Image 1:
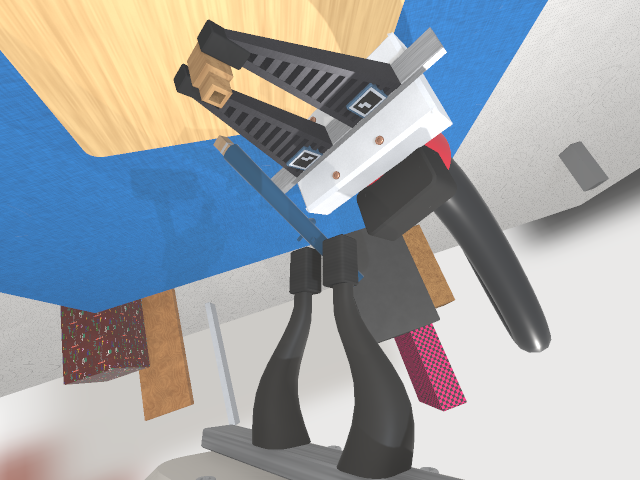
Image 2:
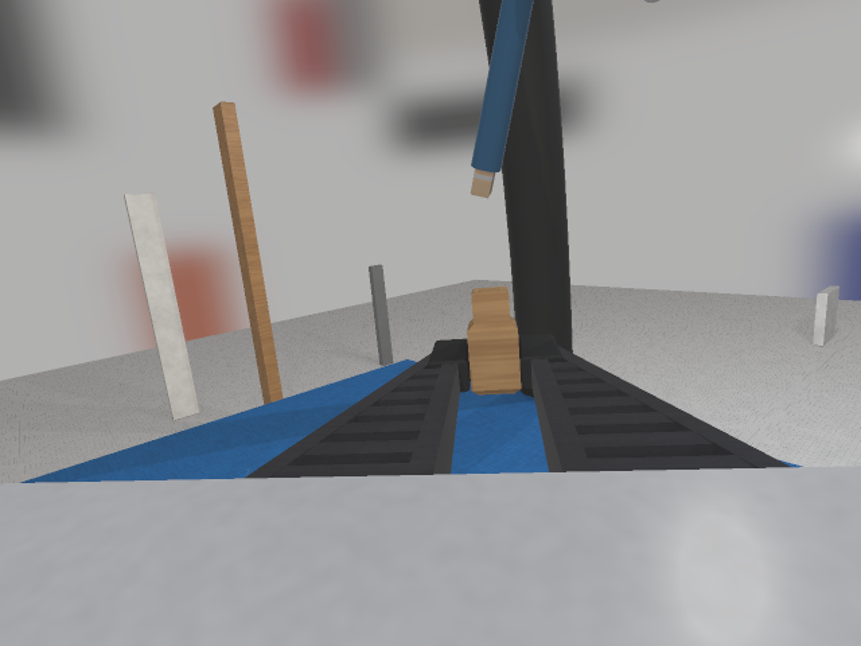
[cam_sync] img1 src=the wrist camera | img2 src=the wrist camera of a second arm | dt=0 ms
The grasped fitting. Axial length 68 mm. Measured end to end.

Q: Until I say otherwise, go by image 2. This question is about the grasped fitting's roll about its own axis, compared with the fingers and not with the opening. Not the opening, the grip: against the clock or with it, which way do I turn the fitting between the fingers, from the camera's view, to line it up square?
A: against

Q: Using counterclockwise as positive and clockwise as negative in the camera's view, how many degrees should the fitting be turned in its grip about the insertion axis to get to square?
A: +20°

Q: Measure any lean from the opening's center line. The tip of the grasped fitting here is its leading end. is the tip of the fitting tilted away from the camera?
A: yes

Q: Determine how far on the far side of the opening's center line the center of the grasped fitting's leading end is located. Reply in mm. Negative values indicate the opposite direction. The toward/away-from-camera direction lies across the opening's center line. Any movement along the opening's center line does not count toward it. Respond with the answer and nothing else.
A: 3.2

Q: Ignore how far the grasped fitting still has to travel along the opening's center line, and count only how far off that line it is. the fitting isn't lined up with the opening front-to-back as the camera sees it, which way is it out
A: back, away from the camera

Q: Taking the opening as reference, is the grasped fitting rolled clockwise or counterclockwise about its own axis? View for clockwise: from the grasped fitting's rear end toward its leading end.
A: clockwise

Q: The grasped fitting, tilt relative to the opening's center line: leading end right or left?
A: left

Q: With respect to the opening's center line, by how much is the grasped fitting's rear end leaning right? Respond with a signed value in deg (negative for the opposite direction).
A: 14
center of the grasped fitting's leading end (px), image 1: (220, 140)
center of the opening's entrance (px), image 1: (217, 97)
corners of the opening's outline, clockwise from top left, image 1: (214, 90), (226, 95), (219, 104), (208, 99)
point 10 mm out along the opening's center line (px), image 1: (222, 117)
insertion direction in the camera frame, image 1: [-0.30, -0.89, 0.35]
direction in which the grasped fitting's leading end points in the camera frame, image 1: [-0.69, -0.70, 0.17]
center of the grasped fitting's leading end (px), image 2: (481, 193)
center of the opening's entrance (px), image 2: (489, 289)
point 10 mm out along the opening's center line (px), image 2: (486, 246)
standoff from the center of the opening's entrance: 21.8 mm
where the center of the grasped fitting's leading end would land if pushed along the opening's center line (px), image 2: (487, 287)
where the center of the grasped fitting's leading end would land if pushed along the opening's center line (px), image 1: (208, 95)

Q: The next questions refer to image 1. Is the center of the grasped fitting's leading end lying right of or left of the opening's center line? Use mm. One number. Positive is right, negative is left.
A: -2.8
